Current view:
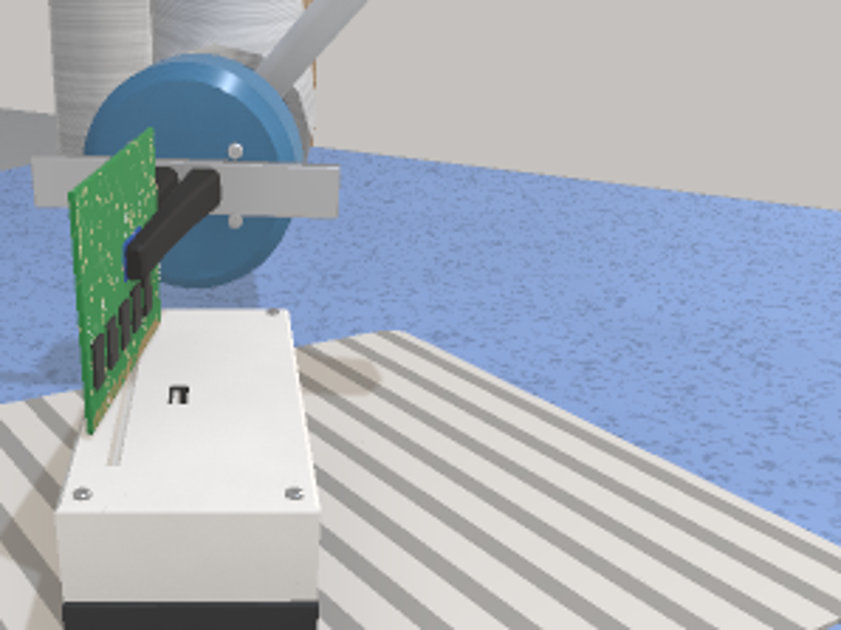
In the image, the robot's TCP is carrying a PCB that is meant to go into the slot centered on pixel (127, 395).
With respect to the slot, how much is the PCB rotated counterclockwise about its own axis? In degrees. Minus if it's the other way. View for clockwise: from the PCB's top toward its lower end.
-8.5
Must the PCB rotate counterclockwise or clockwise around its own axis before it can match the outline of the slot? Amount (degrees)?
Counterclockwise, 8.5 deg
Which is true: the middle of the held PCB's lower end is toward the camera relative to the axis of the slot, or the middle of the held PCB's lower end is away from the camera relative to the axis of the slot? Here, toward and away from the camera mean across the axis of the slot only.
Away
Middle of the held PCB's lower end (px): [128, 372]
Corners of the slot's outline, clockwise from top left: [133, 341], [143, 341], [119, 464], [106, 464]
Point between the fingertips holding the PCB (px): [119, 263]
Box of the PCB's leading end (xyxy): [88, 324, 159, 431]
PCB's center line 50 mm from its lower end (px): [118, 187]
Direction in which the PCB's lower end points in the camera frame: [-0.01, 0.86, 0.51]
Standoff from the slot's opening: 1.6 mm
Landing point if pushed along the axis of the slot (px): [128, 377]
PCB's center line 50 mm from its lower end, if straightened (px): [118, 187]
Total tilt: 0.0 deg
